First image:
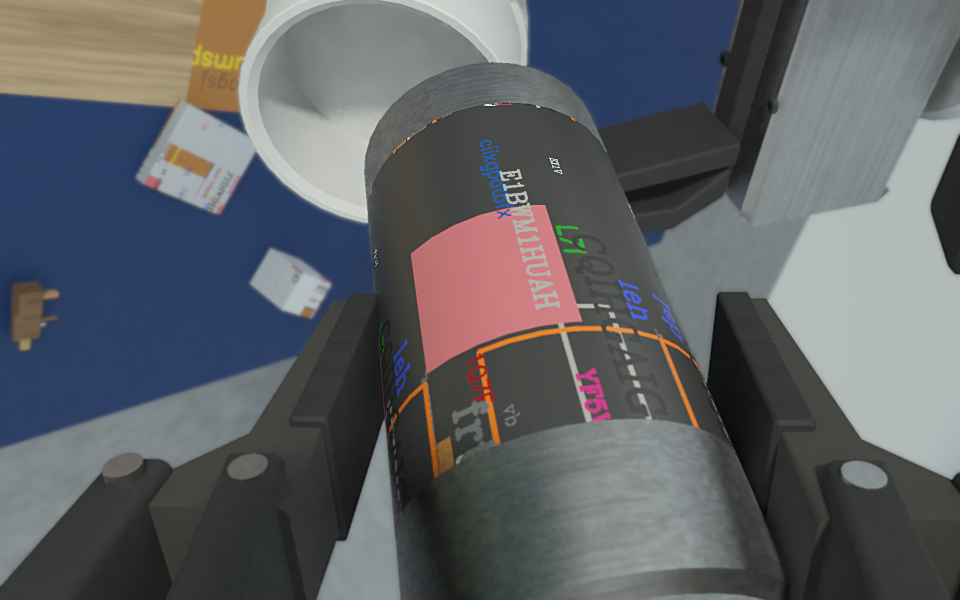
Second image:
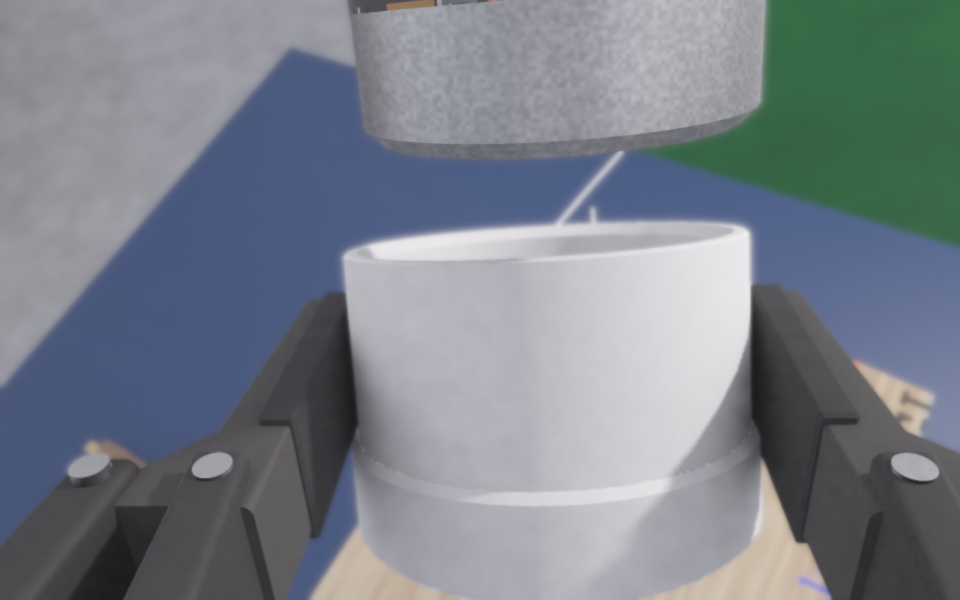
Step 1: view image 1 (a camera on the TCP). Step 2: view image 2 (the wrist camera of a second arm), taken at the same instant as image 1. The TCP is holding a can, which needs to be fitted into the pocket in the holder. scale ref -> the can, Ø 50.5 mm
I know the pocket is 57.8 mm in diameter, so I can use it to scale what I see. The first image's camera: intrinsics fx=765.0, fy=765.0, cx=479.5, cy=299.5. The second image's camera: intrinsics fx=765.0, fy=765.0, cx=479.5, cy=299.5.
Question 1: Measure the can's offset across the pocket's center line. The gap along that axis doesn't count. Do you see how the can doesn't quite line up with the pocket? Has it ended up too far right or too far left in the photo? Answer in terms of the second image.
It's ended up too far right.
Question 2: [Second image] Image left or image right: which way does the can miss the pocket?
Image right
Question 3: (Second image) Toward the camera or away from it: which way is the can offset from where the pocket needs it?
Toward
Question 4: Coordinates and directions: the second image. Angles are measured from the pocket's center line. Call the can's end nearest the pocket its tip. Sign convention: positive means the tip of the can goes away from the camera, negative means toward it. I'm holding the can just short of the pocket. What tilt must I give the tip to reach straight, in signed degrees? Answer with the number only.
-12
